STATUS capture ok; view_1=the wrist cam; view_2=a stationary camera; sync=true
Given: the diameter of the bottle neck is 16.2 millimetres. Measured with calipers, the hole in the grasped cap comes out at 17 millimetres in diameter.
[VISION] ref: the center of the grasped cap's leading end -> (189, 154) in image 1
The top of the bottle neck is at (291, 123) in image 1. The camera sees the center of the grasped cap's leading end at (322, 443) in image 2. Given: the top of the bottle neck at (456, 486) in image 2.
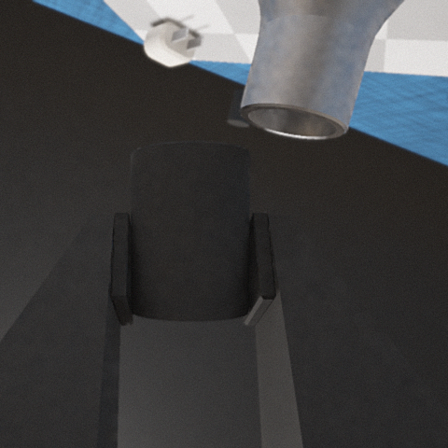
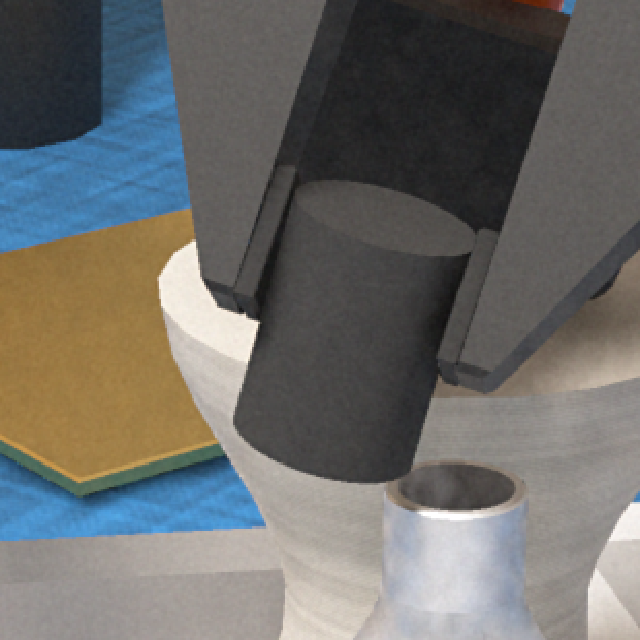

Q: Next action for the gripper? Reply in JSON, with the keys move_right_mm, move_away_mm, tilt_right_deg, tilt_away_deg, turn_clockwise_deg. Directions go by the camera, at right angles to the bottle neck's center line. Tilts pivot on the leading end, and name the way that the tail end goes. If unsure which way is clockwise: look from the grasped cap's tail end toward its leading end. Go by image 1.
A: {"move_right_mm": 14.6, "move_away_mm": -5.9, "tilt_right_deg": -14, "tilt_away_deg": 2, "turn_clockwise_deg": 0}
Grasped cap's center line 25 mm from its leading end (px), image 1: (189, 299)
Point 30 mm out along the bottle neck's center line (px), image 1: (241, 311)
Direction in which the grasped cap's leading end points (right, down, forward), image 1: [0.00, -1.00, -0.07]
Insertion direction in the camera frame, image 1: [0.23, -0.96, -0.14]
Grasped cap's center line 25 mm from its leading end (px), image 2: (381, 234)
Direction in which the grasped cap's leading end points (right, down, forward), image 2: [-0.28, 0.89, 0.37]
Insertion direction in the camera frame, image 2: [-0.04, 0.91, 0.41]
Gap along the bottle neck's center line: 6.8 mm
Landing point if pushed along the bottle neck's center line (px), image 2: (321, 500)
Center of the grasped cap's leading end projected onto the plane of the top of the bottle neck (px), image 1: (199, 114)
